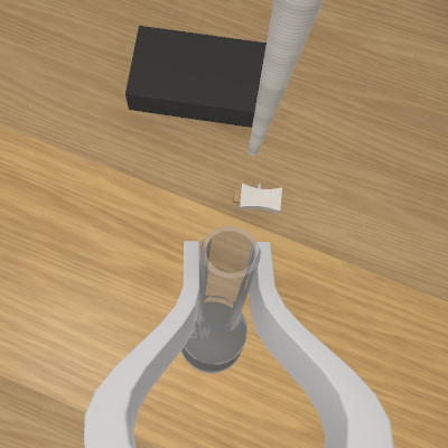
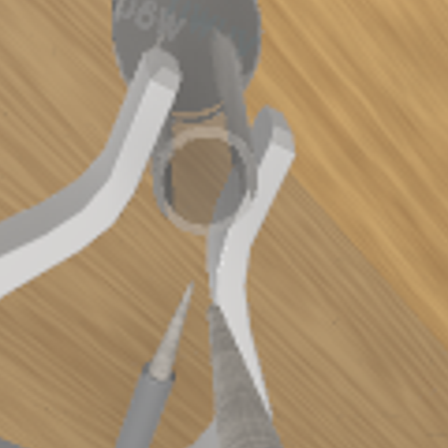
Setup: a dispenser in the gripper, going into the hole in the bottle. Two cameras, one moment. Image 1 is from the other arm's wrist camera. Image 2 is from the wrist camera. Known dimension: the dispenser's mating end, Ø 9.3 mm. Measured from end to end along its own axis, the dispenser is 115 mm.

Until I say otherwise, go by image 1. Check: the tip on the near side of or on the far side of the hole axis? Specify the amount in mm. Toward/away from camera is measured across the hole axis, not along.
Near side, 1.5 mm
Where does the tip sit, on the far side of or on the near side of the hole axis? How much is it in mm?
Near side, 1.5 mm
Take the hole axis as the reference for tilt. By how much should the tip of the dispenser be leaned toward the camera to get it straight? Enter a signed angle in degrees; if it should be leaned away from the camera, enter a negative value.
-2°
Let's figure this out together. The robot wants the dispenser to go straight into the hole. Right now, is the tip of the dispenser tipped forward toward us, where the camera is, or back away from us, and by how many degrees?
Forward toward us, 2 degrees.
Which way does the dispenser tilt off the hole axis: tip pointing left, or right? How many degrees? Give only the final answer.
Left, 3°
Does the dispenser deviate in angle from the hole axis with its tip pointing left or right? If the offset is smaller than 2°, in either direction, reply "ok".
Left
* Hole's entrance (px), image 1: [230, 251]
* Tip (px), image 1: [252, 152]
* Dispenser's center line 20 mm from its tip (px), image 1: [282, 51]
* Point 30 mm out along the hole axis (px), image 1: [246, 180]
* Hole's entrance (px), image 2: [205, 182]
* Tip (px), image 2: [213, 310]
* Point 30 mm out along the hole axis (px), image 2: [216, 268]
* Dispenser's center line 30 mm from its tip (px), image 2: [243, 424]
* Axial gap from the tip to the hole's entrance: 39.9 mm
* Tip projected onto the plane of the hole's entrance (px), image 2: [200, 190]
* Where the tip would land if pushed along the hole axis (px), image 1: [230, 256]
